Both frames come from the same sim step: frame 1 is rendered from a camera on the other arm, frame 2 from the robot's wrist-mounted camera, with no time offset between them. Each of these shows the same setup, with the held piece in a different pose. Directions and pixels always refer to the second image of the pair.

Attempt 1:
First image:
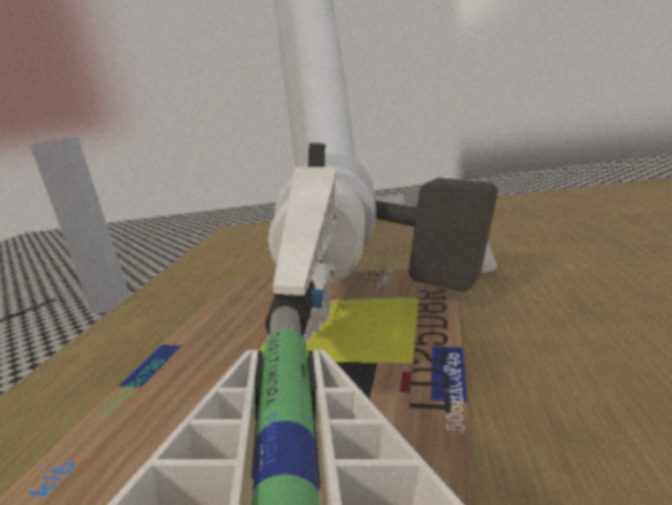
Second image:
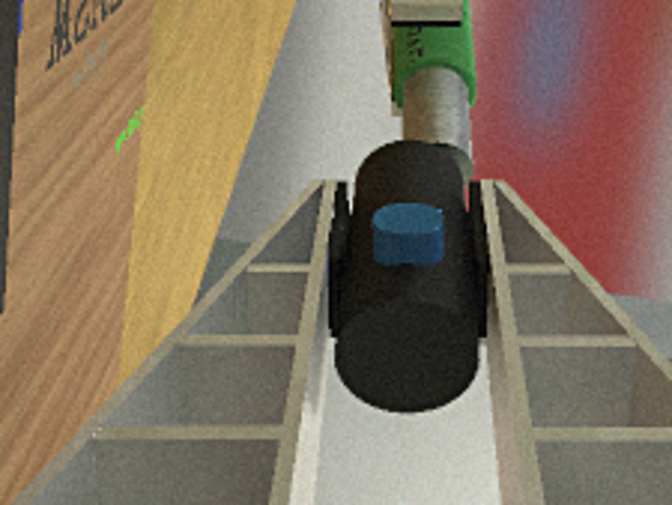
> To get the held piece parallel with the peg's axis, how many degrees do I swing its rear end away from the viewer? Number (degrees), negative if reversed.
9
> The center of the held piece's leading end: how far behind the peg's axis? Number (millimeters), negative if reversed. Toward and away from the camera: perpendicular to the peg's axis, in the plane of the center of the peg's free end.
-0.1
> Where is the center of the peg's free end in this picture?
[437, 170]
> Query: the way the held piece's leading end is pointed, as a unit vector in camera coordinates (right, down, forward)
[0.00, -0.43, 0.90]

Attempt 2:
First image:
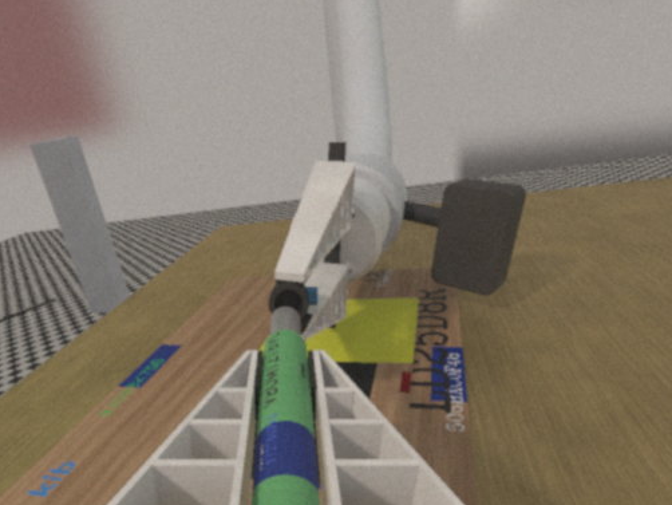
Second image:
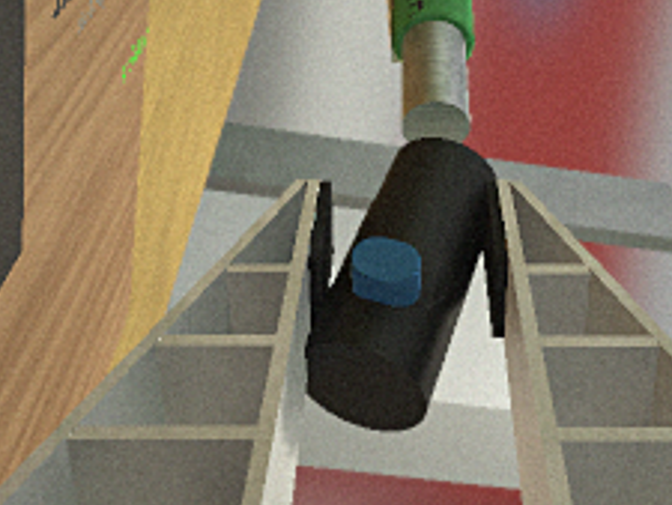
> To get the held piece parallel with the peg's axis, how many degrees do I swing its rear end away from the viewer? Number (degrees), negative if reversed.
2
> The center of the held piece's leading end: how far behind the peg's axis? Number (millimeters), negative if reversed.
-1.2
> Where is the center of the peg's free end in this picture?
[435, 127]
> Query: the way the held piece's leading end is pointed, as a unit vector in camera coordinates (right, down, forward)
[0.30, -0.61, 0.74]

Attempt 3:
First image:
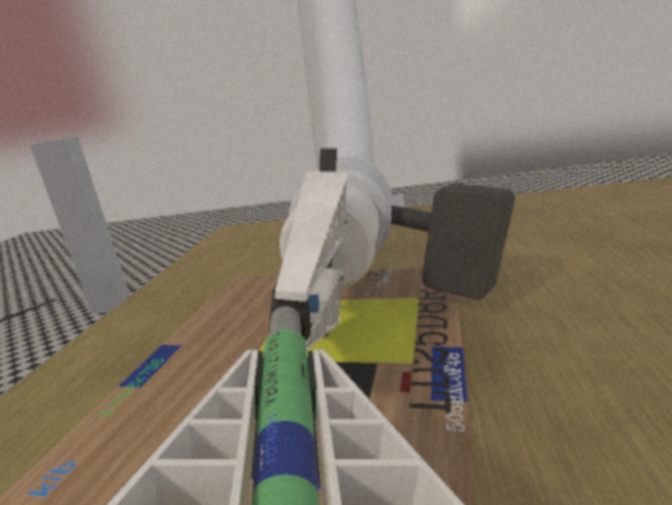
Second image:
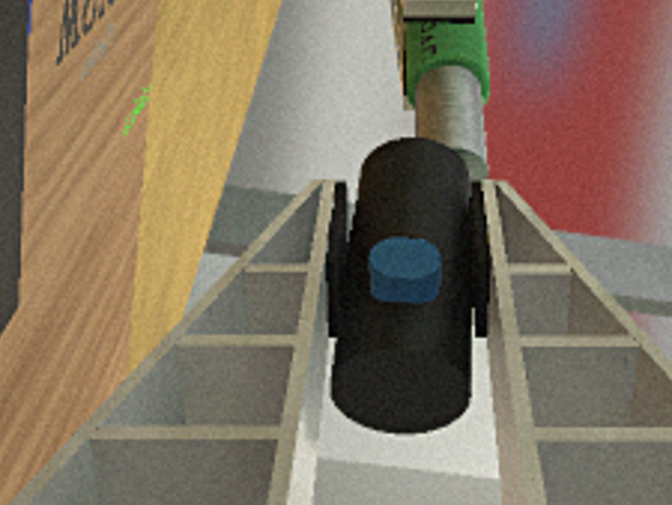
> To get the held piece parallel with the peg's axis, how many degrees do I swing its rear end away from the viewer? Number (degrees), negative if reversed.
0
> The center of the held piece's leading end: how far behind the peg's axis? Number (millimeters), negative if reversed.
-2.1
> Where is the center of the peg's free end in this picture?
[452, 174]
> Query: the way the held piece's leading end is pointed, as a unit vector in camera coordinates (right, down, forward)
[0.05, -0.61, 0.79]

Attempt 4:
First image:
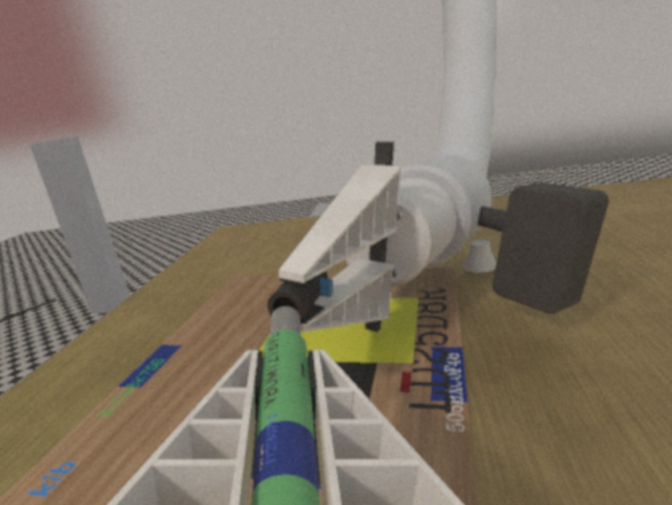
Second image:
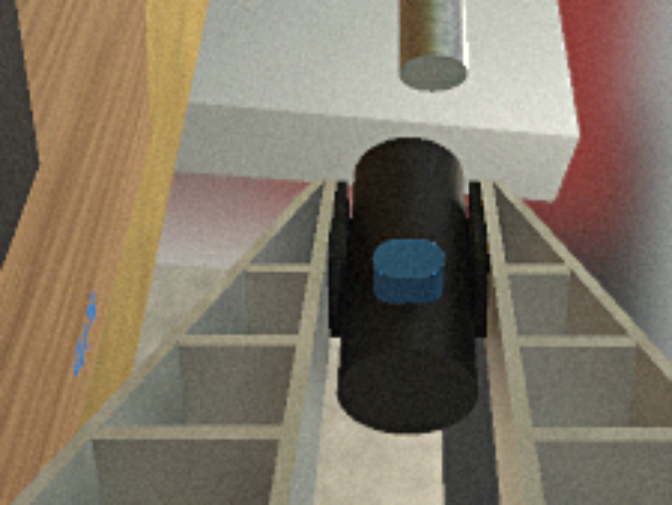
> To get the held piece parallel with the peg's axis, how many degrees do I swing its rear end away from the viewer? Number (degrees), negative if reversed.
20
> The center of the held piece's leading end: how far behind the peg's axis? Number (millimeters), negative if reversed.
0.2
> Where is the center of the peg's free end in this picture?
[433, 73]
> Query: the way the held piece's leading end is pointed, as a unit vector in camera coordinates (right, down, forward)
[0.00, -0.61, 0.79]

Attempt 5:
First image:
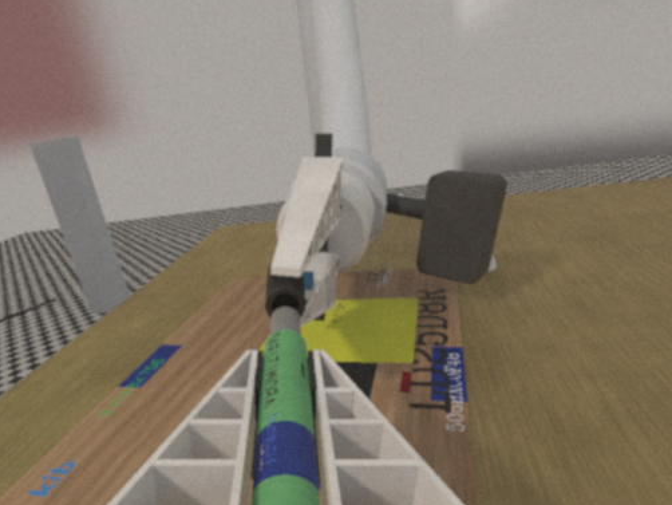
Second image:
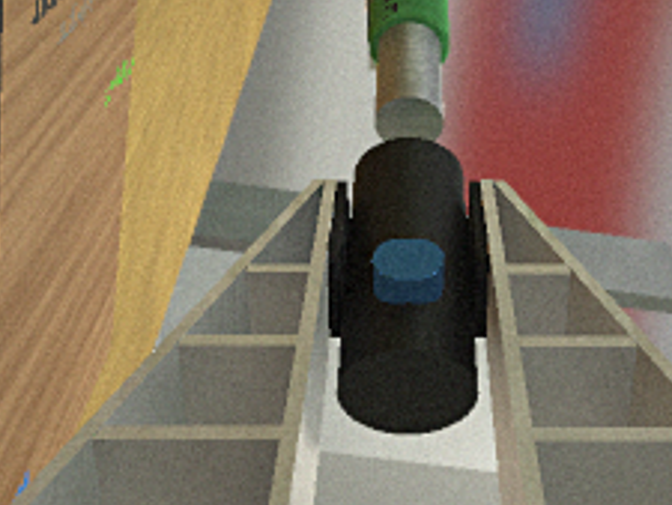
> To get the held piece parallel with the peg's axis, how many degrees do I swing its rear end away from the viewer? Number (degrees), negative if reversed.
0
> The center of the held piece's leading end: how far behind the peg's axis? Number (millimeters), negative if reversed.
0.0
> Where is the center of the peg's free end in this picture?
[408, 124]
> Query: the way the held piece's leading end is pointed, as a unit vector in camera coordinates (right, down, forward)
[0.00, -0.61, 0.79]

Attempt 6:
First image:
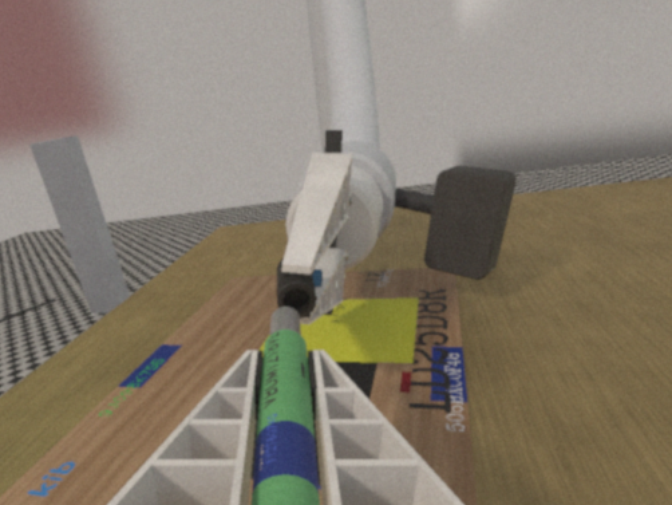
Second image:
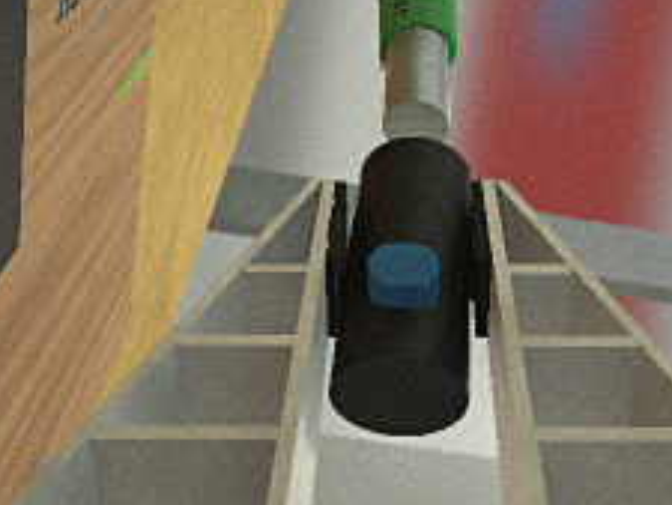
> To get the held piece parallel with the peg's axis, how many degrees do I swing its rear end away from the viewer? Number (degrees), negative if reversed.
-1
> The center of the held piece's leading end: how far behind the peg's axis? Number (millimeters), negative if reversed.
-4.6
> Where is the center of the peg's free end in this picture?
[415, 126]
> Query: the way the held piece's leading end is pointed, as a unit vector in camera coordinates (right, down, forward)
[0.06, -0.63, 0.77]
